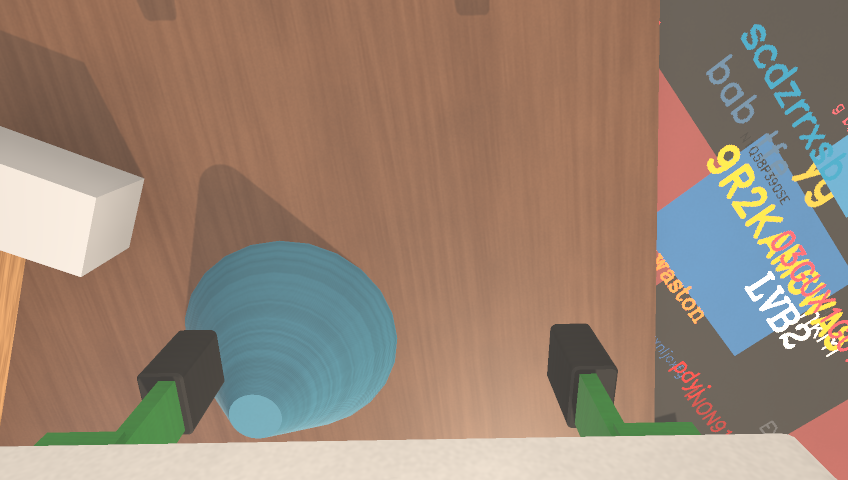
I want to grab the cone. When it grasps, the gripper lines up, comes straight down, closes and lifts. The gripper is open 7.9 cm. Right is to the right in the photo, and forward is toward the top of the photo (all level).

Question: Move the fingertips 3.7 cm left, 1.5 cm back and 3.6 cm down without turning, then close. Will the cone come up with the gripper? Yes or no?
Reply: No

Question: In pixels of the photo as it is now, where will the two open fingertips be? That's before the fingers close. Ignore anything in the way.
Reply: [153, 336] and [401, 332]

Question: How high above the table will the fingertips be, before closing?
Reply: 2.6 cm

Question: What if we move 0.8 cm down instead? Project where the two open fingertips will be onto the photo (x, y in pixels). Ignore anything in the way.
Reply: [232, 340] and [541, 335]

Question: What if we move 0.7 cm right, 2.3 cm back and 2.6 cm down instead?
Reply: [284, 377] and [543, 373]
